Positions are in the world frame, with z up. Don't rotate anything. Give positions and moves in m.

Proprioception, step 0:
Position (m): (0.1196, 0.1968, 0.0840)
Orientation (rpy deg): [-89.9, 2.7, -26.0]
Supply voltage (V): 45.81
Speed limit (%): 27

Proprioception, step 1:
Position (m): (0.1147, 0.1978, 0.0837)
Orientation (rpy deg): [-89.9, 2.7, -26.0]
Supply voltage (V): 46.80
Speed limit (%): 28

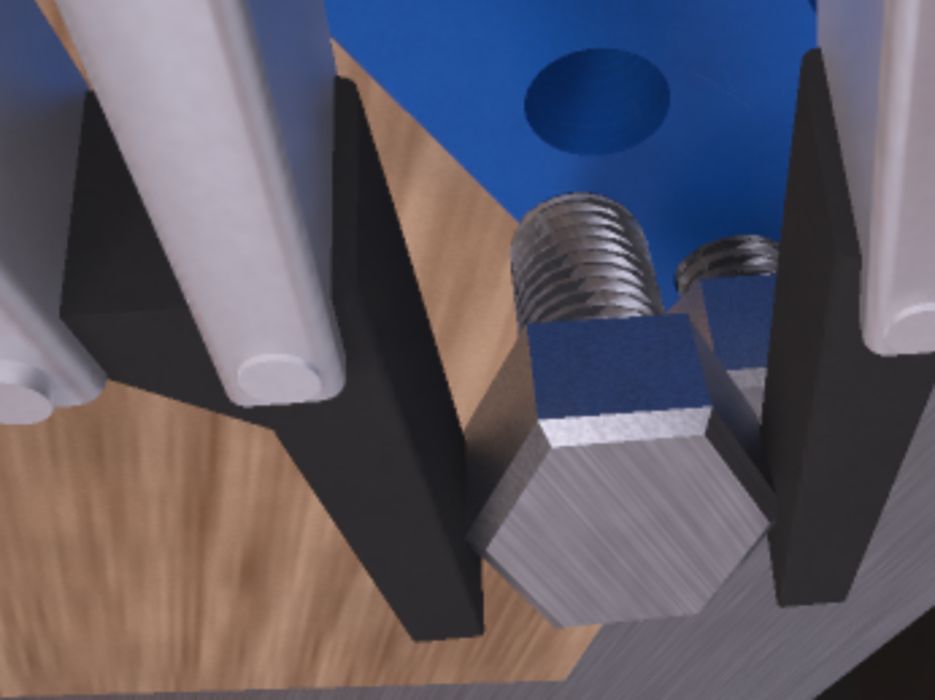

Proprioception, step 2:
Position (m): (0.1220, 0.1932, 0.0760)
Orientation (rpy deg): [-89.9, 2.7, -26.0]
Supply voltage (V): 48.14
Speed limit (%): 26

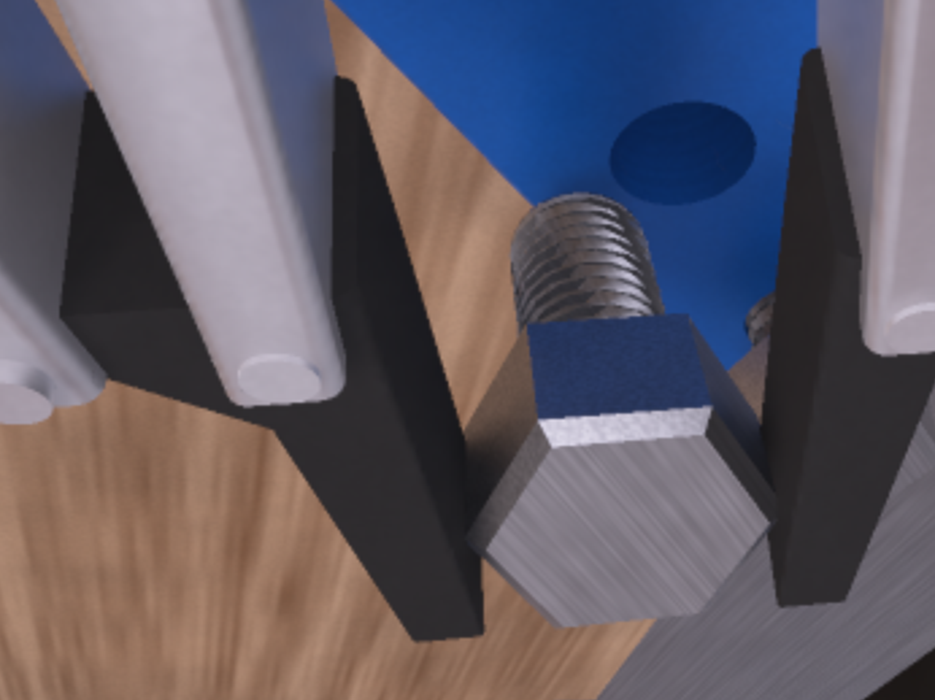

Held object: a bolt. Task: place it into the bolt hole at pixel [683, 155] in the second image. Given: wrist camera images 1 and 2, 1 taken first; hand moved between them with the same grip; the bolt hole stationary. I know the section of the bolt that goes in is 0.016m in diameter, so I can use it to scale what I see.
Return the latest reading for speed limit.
26%
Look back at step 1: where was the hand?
(0.1147, 0.1978, 0.0837)
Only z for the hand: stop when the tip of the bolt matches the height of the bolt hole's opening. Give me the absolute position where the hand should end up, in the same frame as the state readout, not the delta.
(0.1220, 0.1932, 0.0697)
